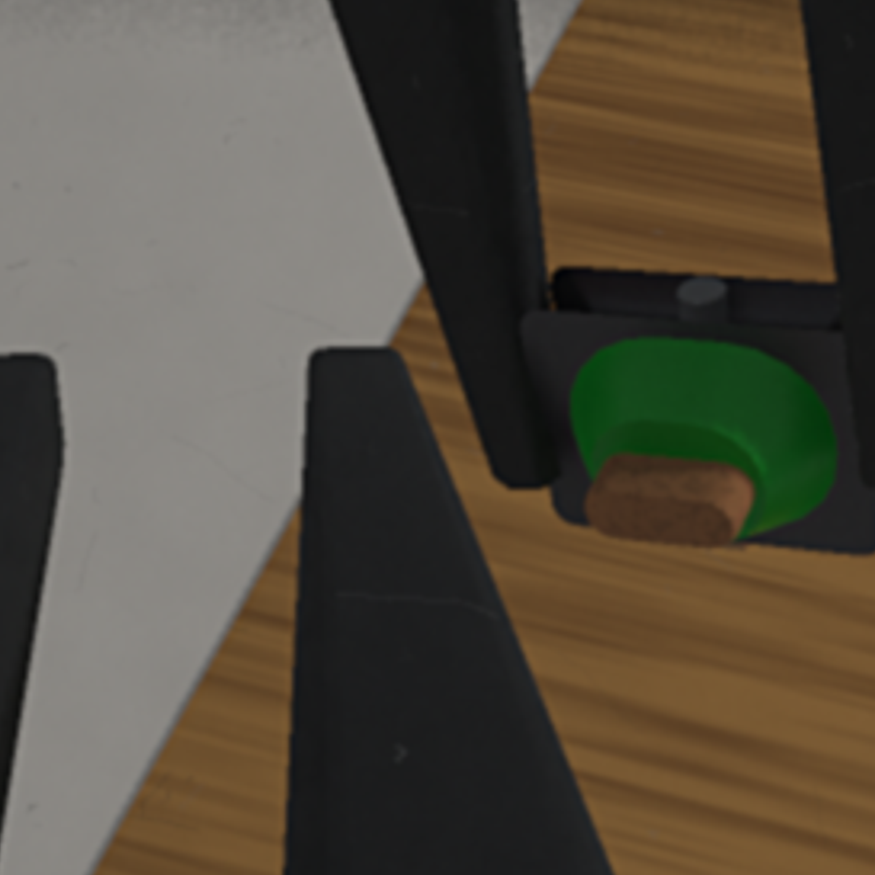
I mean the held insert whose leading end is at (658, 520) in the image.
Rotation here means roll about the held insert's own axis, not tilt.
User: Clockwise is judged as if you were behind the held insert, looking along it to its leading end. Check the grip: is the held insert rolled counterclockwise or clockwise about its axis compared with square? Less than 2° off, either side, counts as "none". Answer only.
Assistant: Counterclockwise
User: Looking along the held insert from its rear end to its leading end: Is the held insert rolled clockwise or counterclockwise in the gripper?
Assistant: Counterclockwise
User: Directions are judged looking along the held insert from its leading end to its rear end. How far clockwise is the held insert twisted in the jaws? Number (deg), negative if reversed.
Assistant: 7
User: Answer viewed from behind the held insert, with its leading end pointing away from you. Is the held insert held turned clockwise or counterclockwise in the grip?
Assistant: Counterclockwise
